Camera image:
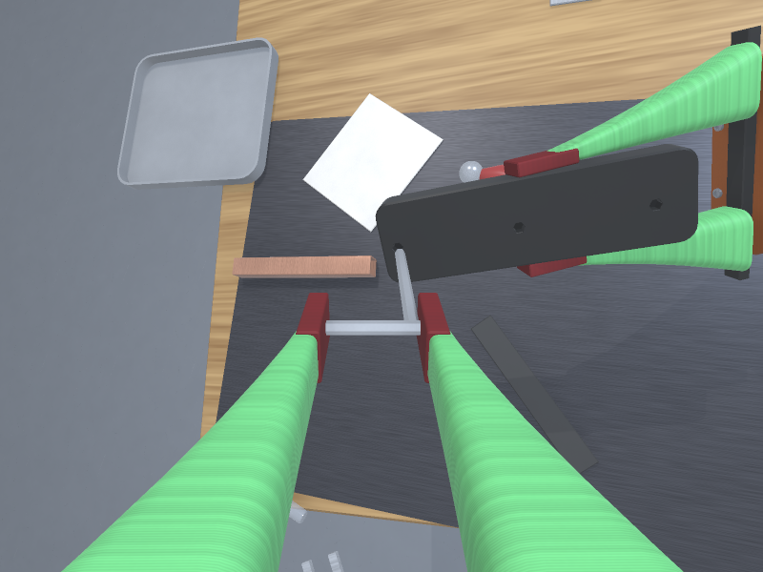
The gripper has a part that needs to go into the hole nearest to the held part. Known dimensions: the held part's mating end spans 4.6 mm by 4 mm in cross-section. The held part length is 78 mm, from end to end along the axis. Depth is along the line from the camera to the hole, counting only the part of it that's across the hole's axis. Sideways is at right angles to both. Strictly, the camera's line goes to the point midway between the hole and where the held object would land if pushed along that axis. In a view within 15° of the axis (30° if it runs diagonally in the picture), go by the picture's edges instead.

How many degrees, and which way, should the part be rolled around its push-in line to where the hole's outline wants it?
13° counterclockwise.
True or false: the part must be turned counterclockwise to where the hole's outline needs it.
True
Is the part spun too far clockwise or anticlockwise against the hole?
clockwise
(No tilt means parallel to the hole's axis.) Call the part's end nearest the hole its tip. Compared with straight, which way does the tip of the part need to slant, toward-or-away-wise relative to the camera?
Toward the camera
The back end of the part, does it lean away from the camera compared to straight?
No
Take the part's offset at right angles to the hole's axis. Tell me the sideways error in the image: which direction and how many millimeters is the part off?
Right, 1.8 mm
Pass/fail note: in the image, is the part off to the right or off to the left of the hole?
Off to the right
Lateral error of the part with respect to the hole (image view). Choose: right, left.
Right
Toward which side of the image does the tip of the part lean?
Left
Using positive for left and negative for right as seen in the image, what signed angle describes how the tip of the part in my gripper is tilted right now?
9°
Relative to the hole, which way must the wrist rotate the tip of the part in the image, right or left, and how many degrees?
Right, 9 degrees
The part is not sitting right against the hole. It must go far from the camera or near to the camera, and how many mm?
Far from the camera, by 1.2 mm.
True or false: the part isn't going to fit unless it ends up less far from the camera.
False
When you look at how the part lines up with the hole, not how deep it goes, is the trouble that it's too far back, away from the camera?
No
